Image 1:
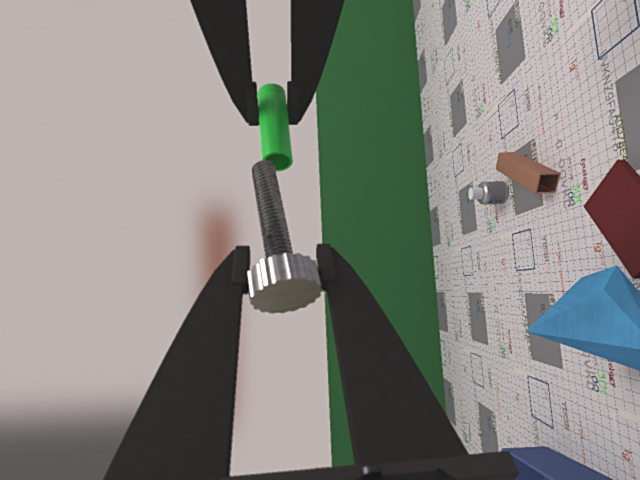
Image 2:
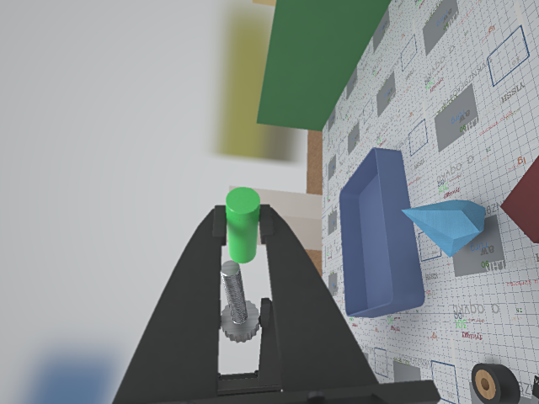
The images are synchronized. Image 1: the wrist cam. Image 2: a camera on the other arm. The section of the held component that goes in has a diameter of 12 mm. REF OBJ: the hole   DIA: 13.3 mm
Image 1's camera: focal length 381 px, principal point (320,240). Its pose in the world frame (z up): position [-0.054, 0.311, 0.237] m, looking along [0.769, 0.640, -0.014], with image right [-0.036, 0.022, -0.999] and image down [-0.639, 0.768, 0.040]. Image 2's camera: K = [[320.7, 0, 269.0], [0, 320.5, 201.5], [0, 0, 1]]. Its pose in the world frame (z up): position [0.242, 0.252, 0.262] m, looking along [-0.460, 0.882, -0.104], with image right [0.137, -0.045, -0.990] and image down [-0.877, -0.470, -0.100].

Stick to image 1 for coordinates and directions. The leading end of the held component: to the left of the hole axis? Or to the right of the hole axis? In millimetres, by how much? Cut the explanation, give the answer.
left, 7.5 mm
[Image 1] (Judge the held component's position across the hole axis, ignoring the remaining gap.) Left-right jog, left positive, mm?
-7.5 mm
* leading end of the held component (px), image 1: (263,168)
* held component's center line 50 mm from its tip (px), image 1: (278,250)
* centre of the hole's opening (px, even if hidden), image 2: (242,251)
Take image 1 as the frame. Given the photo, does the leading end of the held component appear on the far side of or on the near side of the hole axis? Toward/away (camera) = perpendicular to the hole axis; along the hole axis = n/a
near side
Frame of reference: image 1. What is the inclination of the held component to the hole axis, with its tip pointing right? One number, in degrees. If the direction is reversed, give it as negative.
-5
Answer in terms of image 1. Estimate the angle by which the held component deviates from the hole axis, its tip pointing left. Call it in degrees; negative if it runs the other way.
+5
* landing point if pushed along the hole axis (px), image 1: (262,154)
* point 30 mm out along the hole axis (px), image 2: (242,273)
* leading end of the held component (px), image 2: (230,267)
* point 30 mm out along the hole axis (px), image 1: (281,211)
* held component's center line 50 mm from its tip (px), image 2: (238,309)
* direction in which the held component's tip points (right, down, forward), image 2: [-0.03, -0.73, -0.69]
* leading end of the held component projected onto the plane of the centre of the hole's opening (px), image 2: (229,261)
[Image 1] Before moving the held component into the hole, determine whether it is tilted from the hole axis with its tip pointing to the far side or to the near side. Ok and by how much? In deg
far side, 9°
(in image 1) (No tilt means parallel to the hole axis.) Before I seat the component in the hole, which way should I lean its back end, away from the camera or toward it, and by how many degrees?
Away from the camera, by 9 degrees.
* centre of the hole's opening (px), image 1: (277,162)
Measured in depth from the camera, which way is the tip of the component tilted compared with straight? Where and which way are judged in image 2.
Away from the camera
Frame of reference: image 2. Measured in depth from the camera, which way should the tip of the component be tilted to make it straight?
Toward the camera
